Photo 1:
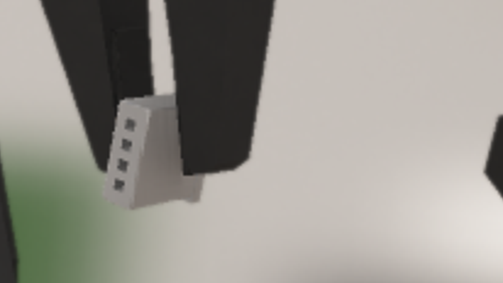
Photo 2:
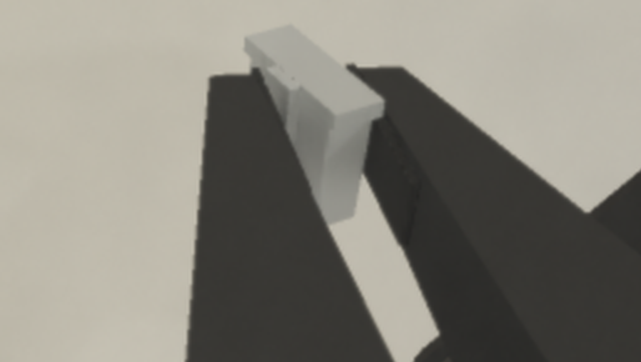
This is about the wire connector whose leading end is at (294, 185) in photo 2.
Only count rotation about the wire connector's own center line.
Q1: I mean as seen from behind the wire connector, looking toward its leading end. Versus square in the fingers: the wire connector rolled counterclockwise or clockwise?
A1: Counterclockwise
